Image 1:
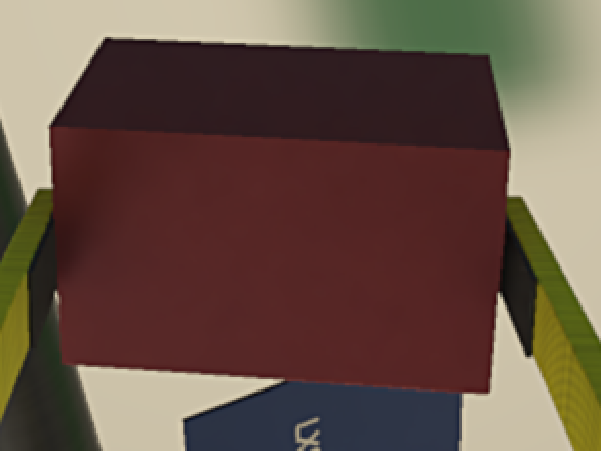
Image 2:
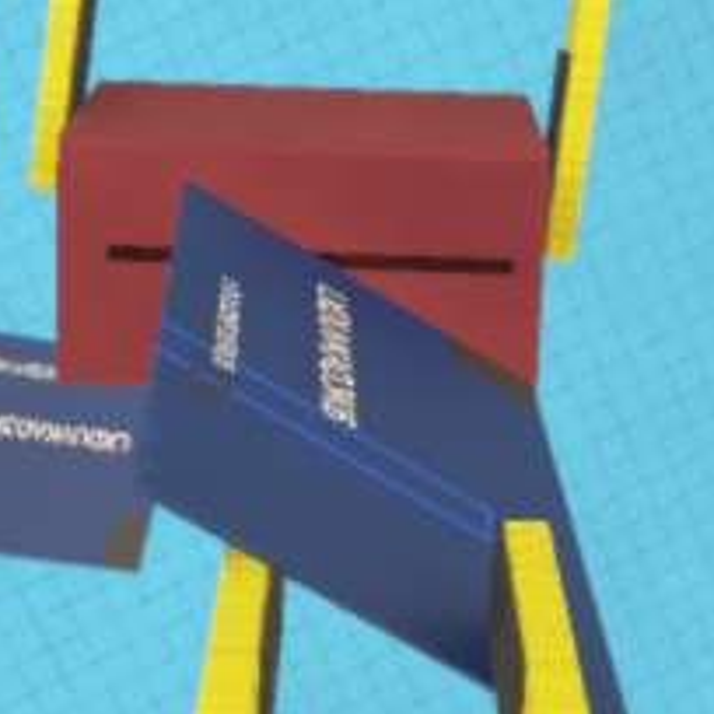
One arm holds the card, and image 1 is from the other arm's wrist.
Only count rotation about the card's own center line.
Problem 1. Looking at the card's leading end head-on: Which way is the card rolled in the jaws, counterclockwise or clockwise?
Counterclockwise
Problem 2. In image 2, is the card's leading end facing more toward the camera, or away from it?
Away
